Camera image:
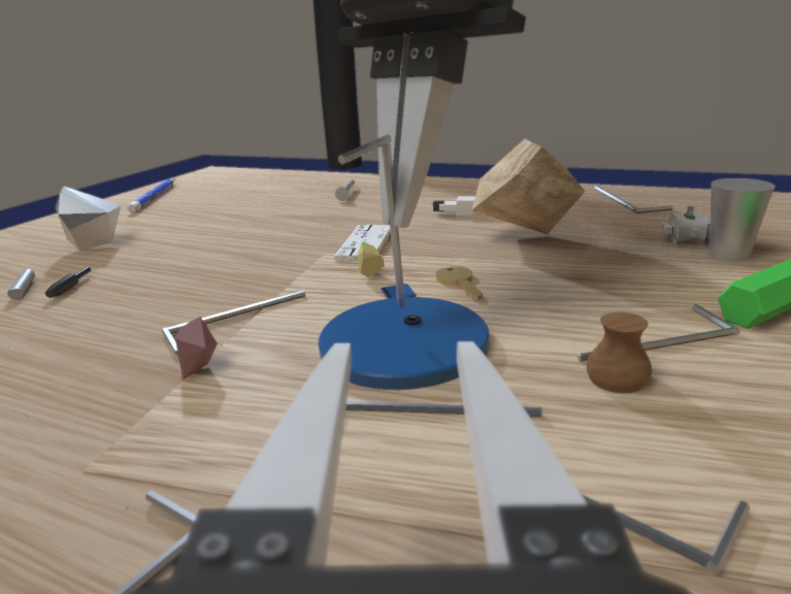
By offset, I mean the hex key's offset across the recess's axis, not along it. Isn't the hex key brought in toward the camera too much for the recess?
Yes
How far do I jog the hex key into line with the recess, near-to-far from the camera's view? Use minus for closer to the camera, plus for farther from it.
+8 mm
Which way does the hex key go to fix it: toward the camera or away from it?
Away from the camera, 8 mm.
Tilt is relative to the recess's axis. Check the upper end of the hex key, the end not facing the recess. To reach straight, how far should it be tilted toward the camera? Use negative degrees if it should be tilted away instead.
-6°
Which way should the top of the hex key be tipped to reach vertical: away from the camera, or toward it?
away
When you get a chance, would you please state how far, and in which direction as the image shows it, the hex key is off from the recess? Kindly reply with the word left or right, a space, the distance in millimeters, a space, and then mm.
left 5 mm
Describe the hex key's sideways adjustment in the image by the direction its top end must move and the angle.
Right, 2°
